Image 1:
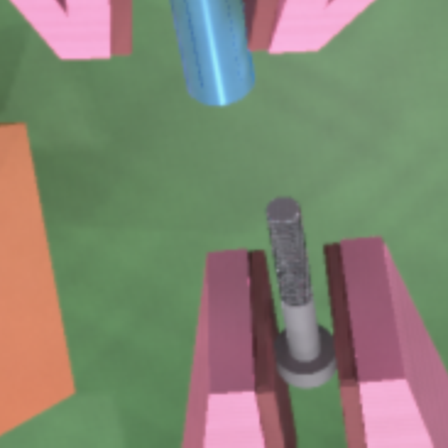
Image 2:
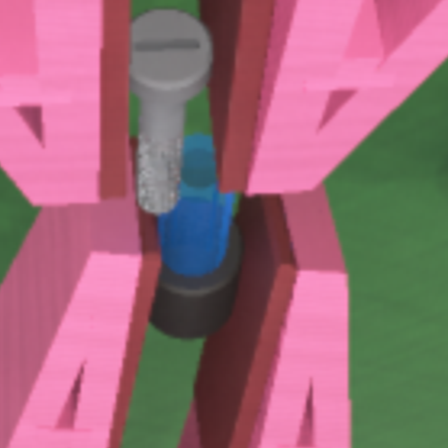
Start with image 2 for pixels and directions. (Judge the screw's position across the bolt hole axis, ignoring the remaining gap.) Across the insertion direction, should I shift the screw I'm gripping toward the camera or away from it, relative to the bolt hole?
I should shift it away from the camera.

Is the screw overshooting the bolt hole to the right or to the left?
left
